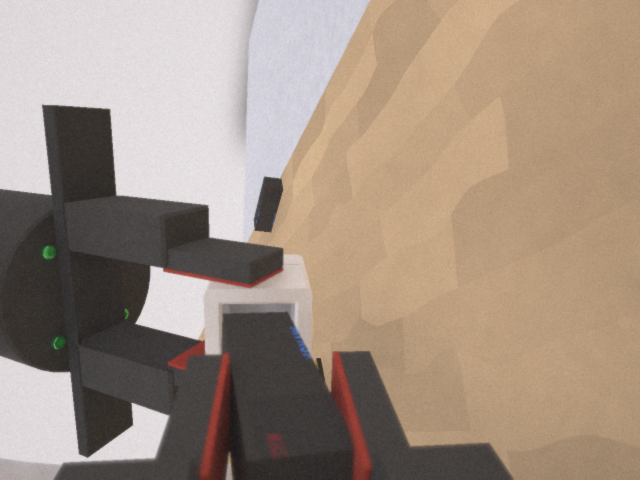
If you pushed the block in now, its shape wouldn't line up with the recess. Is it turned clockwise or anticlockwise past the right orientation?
It's turned clockwise past it.
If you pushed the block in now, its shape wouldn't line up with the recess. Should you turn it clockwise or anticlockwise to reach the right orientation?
Turn it anticlockwise.
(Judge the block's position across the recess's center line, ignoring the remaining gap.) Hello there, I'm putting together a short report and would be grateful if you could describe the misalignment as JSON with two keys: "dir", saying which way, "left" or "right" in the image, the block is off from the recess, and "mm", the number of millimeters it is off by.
{"dir": "left", "mm": 1.2}
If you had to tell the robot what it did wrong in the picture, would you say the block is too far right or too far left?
I'd say it's too far left.
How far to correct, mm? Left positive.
-1.2 mm
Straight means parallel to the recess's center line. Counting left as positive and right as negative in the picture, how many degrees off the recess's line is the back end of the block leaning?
-9.0°
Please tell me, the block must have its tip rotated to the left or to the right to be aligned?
To the right.
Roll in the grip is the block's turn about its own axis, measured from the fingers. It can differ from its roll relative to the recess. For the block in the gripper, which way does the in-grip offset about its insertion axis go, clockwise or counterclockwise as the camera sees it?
clockwise
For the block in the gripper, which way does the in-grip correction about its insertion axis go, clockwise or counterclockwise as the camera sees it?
counterclockwise
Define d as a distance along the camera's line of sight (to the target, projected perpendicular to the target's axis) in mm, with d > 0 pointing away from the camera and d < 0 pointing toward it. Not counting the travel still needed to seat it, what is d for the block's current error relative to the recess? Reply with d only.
-5.0
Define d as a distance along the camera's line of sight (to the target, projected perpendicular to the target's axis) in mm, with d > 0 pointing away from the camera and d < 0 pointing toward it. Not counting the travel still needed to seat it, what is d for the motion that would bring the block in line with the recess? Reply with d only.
5.0
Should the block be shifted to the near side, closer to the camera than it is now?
No
